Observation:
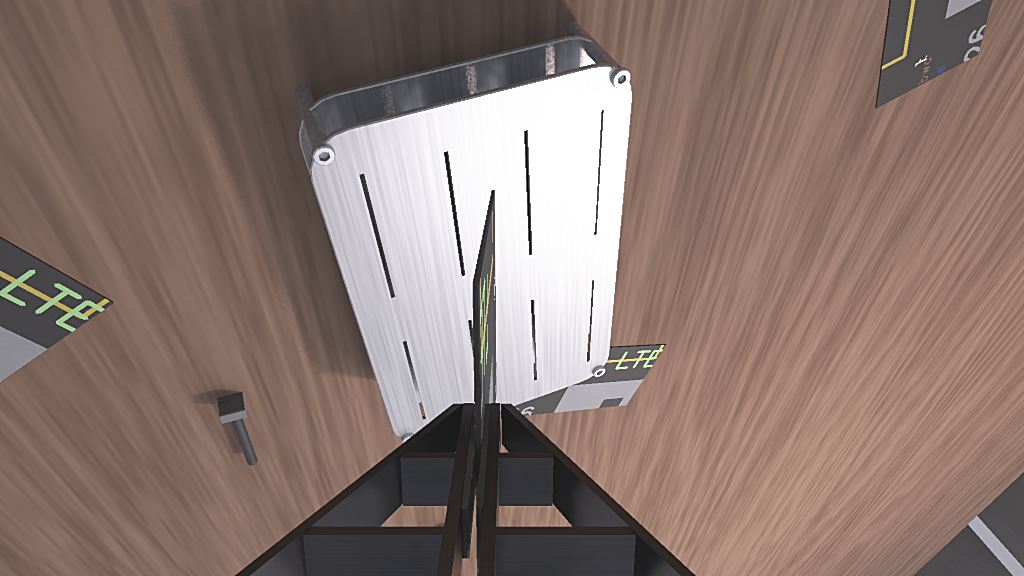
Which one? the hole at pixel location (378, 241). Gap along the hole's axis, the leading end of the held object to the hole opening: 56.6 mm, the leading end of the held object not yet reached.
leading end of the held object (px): [494, 295]
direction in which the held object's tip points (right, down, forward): [0.00, -0.27, 0.96]
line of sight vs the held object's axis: 17°
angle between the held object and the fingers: 0°
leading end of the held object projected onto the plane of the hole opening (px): [430, 170]
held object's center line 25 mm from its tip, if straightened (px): [531, 369]
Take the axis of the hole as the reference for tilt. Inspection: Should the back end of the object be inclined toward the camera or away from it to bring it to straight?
The back end should be inclined 35° away from the camera.
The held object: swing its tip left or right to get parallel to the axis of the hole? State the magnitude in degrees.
12° left
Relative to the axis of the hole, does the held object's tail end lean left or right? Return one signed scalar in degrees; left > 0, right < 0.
12
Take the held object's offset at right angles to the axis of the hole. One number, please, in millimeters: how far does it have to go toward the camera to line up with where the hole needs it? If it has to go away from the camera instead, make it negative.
-19 mm
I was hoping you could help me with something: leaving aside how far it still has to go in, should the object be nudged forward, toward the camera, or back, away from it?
back
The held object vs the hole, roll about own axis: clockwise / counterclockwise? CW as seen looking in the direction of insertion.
clockwise
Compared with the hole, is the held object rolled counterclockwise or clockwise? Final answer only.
clockwise
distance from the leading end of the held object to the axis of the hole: 30 mm
